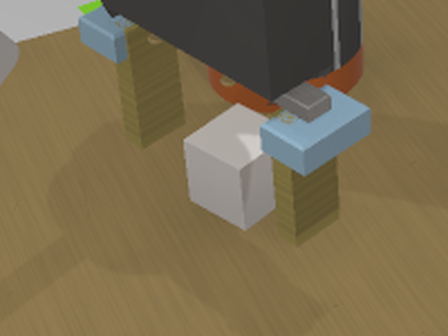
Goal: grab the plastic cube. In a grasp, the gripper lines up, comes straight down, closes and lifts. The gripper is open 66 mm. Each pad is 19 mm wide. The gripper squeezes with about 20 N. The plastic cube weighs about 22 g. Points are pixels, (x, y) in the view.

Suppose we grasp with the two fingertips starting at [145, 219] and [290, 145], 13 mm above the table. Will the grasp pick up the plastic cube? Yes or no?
Yes
